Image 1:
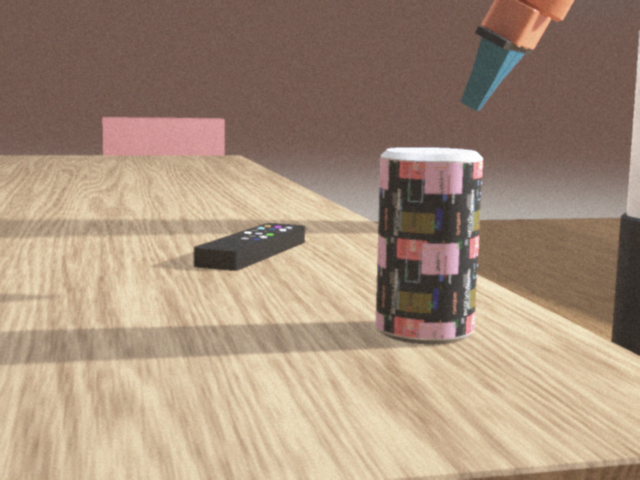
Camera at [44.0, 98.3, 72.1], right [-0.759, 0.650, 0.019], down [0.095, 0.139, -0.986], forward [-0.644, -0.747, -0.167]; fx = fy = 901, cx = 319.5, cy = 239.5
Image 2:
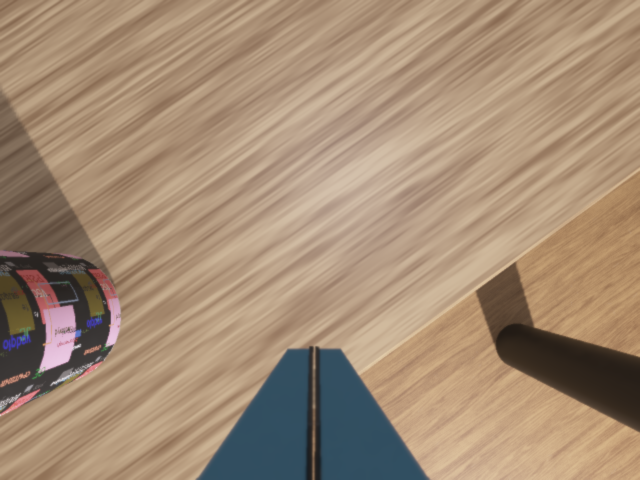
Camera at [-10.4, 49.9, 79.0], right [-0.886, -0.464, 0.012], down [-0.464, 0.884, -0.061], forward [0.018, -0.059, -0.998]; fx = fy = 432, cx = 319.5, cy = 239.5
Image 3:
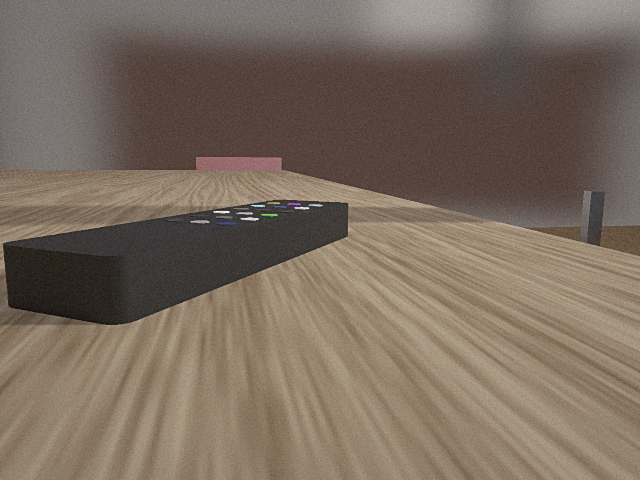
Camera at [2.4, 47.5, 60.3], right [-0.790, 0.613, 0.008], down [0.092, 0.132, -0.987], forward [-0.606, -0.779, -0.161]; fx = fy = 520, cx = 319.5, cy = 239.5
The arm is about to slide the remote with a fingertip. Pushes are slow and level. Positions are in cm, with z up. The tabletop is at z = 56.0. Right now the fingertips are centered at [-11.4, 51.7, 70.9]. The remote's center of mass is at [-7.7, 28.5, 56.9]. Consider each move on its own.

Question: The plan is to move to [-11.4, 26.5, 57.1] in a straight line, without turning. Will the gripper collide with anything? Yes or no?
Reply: Yes

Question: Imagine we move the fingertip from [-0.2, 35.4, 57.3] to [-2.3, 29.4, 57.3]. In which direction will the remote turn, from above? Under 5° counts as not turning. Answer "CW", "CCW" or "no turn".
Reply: CW

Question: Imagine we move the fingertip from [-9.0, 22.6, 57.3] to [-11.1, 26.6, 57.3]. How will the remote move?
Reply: It slides, and turns clockwise by about 20° (seen from above).

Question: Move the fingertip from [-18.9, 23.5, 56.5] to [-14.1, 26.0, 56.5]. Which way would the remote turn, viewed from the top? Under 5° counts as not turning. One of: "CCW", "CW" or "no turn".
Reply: no turn

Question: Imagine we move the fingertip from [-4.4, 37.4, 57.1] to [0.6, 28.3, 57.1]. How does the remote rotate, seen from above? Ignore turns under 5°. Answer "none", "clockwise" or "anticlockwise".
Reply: clockwise

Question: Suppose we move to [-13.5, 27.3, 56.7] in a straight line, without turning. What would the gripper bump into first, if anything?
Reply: The remote

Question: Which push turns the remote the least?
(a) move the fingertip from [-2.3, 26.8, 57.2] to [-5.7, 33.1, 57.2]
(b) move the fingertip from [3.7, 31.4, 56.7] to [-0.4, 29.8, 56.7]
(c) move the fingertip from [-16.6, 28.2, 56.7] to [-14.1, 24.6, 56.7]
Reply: (b)

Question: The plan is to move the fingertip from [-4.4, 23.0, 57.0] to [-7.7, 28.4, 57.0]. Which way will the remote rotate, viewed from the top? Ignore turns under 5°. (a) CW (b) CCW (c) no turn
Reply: c

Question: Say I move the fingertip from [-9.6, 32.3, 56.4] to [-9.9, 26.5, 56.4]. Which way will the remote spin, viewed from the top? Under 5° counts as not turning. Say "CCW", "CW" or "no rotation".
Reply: CCW

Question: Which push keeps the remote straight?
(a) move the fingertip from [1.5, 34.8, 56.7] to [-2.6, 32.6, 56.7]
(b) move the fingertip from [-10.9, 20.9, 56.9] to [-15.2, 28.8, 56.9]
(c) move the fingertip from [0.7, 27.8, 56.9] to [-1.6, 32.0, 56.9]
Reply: (a)
